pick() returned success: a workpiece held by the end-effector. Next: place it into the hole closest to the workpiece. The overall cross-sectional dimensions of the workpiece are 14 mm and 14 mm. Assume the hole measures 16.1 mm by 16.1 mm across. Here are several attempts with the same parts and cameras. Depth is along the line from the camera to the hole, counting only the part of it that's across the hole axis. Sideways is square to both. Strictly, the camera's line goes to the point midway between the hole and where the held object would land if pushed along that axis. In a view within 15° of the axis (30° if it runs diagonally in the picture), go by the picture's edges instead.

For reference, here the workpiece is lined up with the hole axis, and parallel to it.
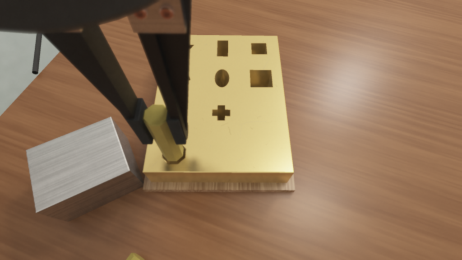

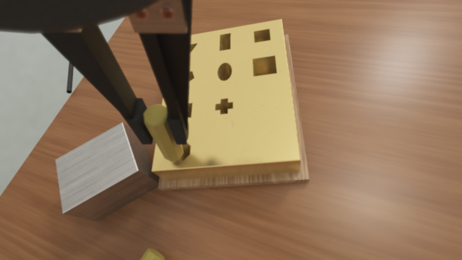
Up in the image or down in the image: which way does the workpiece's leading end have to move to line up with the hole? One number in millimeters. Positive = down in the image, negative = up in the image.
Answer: -4
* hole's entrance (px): (179, 150)
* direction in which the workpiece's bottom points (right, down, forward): [-0.01, 0.47, 0.88]

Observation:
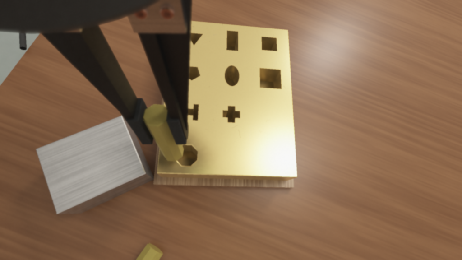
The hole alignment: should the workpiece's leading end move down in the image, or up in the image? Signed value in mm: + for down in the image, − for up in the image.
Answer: 0
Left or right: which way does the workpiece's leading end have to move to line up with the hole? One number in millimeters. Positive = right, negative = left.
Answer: 9
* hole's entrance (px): (186, 155)
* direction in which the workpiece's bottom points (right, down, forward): [-0.01, 0.47, 0.88]

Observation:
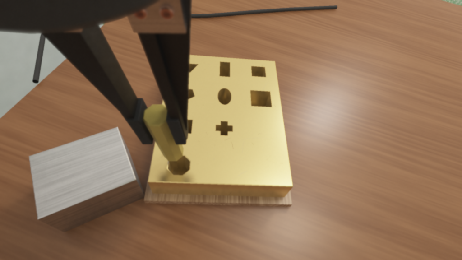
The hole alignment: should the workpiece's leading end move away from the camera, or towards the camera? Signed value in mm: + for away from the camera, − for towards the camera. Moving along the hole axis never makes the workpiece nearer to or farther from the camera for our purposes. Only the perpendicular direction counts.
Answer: -5
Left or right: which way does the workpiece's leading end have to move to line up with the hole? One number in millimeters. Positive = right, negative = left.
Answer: 2
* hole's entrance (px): (179, 164)
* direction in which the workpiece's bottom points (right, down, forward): [-0.01, 0.47, 0.88]

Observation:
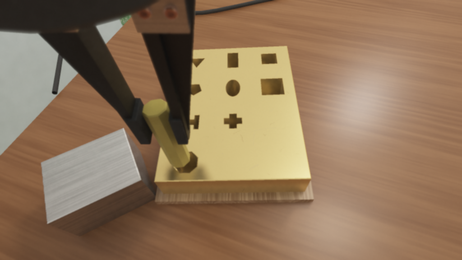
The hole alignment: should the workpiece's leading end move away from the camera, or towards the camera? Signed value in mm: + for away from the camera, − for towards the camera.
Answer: -3
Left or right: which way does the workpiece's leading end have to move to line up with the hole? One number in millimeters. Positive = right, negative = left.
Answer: 3
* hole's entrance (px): (185, 162)
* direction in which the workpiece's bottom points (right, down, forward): [0.13, 0.64, 0.76]

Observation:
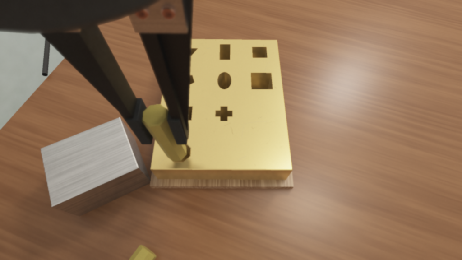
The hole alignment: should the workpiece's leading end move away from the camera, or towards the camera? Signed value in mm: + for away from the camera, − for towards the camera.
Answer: 5
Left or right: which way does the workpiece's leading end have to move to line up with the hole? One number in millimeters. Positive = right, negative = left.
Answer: 2
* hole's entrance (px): (179, 151)
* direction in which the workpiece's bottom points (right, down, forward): [0.05, 0.47, 0.88]
